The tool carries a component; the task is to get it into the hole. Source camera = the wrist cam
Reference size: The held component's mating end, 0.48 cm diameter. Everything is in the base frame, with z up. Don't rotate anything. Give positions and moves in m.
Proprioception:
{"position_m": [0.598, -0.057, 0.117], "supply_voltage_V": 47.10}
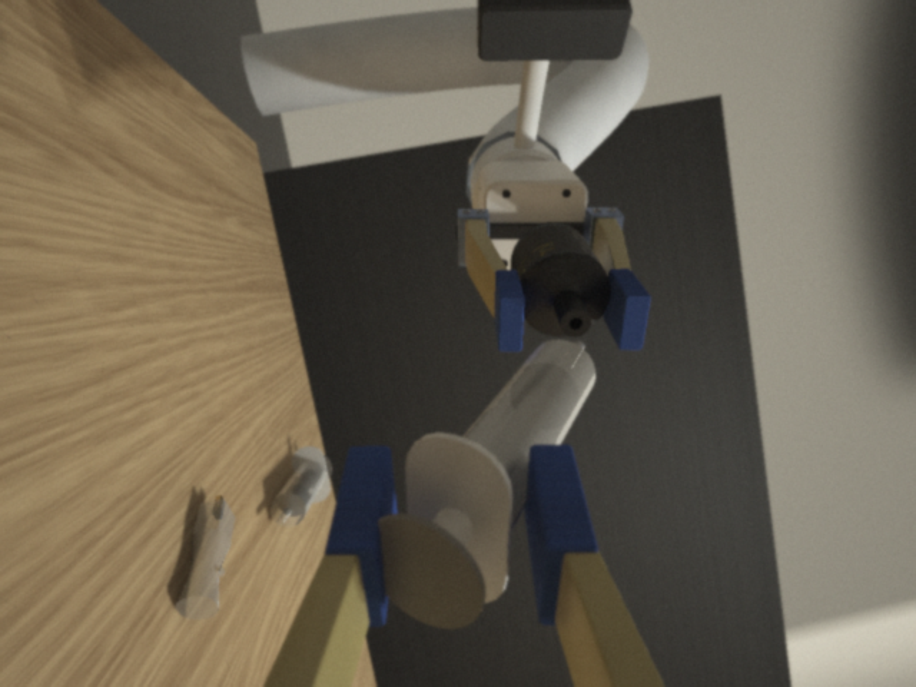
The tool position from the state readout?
[0.598, -0.057, 0.117]
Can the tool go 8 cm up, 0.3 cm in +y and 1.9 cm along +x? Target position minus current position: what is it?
[0.019, 0.003, 0.080]
